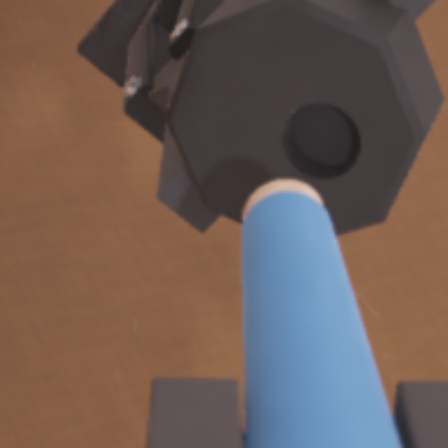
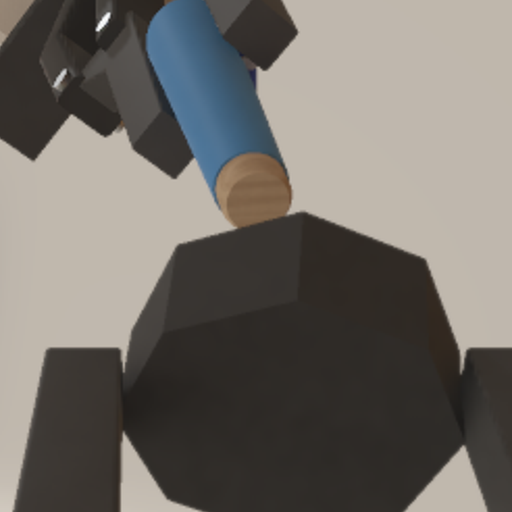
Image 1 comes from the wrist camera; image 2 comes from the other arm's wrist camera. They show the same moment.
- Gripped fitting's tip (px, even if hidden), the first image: [283, 212]
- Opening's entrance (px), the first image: [321, 141]
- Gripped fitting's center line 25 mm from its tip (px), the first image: [298, 305]
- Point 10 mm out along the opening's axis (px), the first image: [303, 168]
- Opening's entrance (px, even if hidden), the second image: [273, 358]
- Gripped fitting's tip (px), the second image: [257, 202]
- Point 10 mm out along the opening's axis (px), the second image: [277, 304]
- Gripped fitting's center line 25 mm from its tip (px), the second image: [230, 137]
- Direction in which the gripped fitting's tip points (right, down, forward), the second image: [0.10, 0.54, -0.84]
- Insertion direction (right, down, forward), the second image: [-0.12, 0.73, -0.68]
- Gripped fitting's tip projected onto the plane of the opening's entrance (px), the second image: [241, 356]
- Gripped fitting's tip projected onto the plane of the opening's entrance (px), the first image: [339, 124]
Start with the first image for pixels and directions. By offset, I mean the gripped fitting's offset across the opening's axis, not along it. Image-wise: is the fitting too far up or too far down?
Too far up
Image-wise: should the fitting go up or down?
Down
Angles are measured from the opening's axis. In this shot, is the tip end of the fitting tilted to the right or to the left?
It's tilted to the left.
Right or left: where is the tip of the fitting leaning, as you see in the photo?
left
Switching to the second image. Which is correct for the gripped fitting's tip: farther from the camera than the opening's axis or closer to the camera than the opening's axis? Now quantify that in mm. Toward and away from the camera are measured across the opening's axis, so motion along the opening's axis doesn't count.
0 mm
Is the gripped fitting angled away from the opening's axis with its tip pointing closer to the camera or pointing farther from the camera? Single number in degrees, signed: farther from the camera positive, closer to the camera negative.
-14.5
